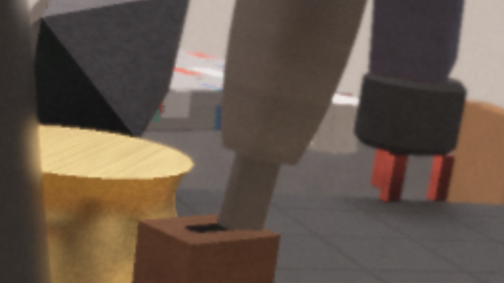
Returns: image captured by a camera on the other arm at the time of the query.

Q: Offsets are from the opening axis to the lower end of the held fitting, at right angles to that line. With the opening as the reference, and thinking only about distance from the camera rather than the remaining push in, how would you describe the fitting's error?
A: Closer to the camera than the target
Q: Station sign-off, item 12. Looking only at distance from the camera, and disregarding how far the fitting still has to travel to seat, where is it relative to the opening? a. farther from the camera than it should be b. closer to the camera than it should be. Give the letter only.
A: b
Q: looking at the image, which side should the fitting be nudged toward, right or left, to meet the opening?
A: left
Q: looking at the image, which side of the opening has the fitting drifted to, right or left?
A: right
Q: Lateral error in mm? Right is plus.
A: 3.7 mm
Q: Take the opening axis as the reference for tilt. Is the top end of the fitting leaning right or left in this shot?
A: Right.
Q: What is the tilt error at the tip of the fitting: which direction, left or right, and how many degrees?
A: Left, 7°
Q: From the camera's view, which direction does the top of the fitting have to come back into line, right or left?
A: Left
